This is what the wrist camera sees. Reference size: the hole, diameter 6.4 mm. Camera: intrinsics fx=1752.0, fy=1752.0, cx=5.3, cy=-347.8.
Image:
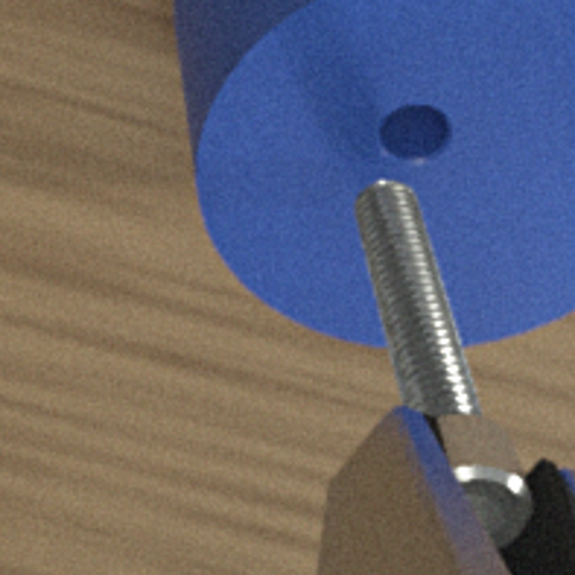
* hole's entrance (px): (414, 134)
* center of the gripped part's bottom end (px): (385, 203)
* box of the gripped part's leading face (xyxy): [353, 179, 416, 228]
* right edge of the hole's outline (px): (448, 126)
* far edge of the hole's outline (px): (421, 160)
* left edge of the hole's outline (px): (380, 143)
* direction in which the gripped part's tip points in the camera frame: [0.00, -0.41, 0.91]
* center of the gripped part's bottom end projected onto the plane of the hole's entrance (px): (379, 182)

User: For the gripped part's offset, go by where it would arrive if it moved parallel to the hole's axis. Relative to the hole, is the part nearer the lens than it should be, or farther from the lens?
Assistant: Farther
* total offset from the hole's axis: 6.2 mm
